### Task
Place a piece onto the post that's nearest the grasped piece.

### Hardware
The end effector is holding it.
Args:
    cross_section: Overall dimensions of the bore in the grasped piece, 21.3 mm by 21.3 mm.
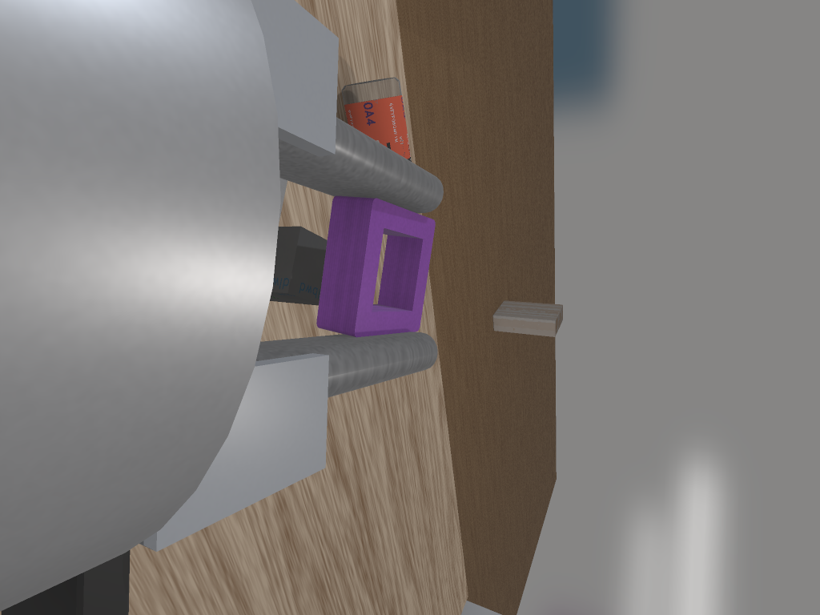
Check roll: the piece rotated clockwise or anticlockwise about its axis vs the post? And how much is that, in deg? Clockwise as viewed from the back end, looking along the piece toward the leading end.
11° anticlockwise
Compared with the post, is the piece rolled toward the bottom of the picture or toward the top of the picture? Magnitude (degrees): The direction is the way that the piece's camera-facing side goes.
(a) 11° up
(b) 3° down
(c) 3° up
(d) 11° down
d
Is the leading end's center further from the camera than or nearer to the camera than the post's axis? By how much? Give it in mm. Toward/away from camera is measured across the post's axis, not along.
0.2 mm further
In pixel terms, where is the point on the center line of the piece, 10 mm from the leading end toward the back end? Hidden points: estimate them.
(391, 271)
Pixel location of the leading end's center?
(362, 267)
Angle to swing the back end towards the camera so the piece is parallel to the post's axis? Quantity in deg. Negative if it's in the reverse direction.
-1
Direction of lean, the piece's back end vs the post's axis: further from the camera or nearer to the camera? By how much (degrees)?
1° nearer
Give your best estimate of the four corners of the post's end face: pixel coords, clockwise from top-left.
(300, 226), (340, 247), (330, 306), (287, 293)
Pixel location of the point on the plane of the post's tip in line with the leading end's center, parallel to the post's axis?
(316, 265)
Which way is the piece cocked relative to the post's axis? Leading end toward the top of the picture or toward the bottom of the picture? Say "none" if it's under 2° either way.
up
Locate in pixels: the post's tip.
(316, 268)
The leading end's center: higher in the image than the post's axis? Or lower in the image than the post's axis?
higher
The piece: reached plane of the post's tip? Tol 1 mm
no
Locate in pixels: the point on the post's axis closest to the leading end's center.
(361, 270)
